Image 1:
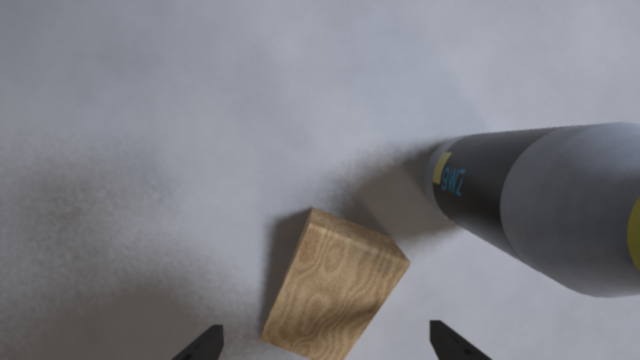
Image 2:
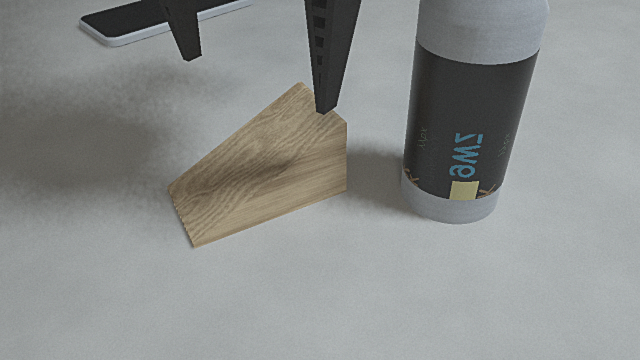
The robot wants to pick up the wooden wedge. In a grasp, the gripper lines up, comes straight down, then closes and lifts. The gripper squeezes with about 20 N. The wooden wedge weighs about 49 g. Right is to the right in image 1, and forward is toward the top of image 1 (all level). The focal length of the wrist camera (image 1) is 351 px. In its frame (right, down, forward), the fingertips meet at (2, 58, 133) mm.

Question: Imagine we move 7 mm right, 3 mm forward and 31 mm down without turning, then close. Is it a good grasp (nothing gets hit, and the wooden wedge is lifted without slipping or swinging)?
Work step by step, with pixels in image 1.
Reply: Open fingertips: (256, 293) and (424, 289)
Their height above the table: 29 mm
Way in: clear.
The fingers overlap it by 6 mm from their tips.
They meet a corner or a slope.
That's too steep for friction to hold.
Answer: No.
